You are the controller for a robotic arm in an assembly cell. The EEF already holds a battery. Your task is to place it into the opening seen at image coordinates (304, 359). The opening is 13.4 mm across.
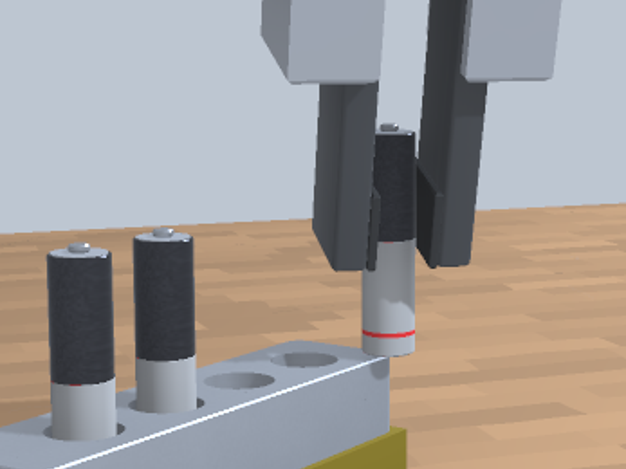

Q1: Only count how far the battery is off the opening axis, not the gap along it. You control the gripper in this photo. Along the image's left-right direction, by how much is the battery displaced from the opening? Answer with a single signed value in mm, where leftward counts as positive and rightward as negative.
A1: -17 mm
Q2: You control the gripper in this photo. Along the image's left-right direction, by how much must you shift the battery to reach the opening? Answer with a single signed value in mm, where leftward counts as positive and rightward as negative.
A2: +17 mm
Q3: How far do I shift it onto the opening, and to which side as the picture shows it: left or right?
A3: 17 mm to the left
